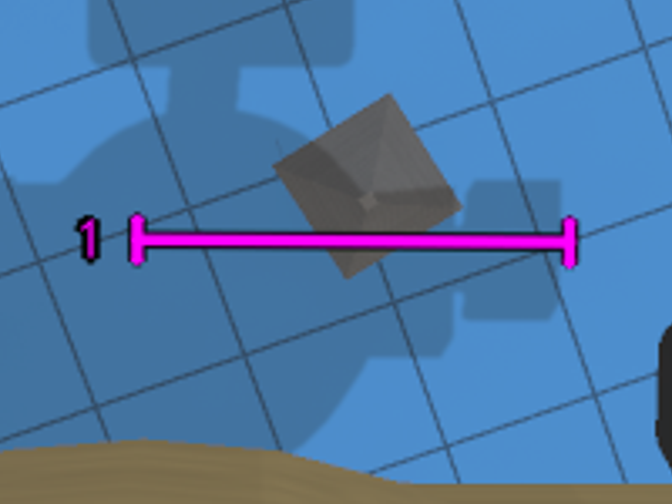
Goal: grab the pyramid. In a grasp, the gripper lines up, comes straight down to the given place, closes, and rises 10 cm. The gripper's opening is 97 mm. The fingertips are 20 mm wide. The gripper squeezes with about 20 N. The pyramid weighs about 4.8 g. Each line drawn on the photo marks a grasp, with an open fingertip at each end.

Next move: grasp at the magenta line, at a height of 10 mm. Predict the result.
It slips out of the fingers as they lift.
